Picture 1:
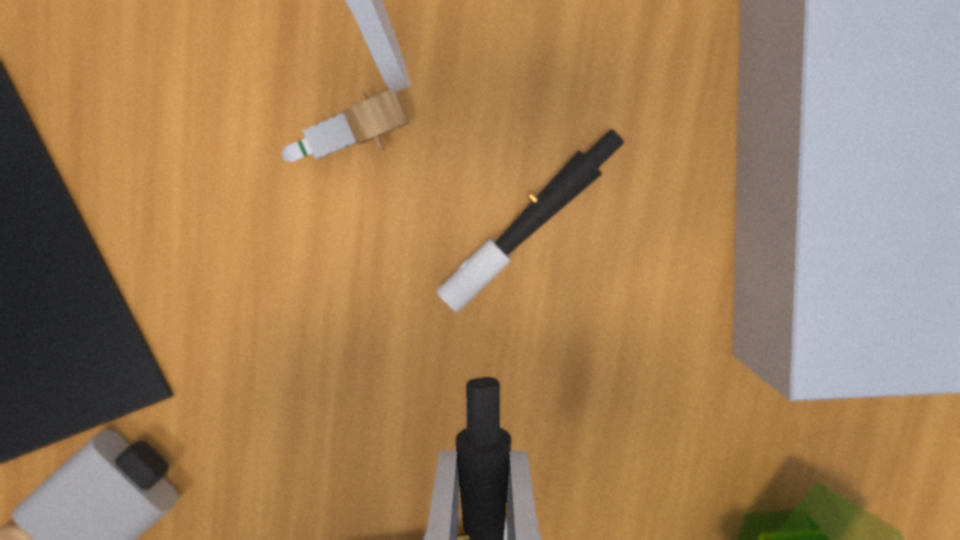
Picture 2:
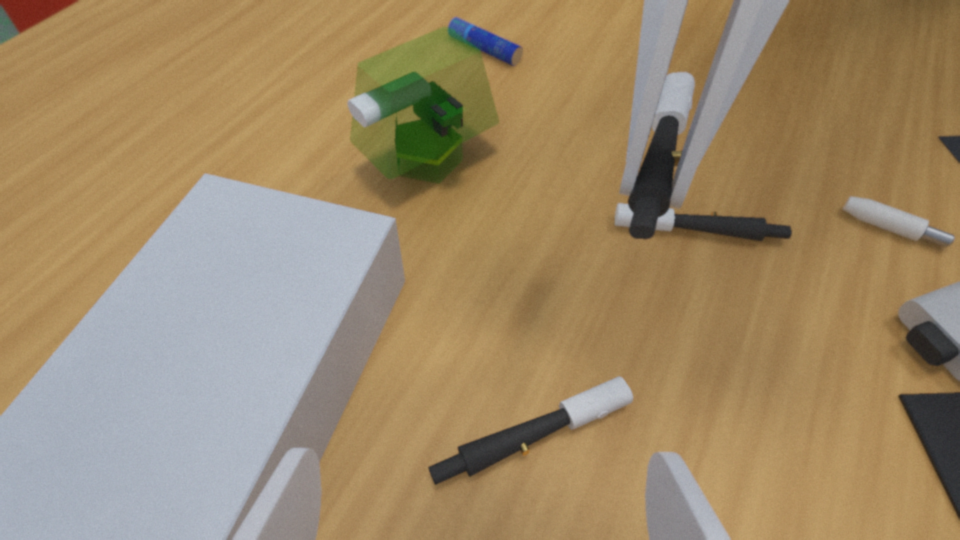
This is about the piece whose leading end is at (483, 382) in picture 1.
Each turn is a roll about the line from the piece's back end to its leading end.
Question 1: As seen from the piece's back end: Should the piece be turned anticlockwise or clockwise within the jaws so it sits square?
Anticlockwise
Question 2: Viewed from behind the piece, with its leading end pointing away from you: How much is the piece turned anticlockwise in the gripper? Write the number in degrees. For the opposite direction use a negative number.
-18
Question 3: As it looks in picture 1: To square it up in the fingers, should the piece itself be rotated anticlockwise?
No
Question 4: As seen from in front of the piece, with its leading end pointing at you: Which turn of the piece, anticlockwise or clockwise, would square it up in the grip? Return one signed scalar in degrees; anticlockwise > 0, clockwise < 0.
-18
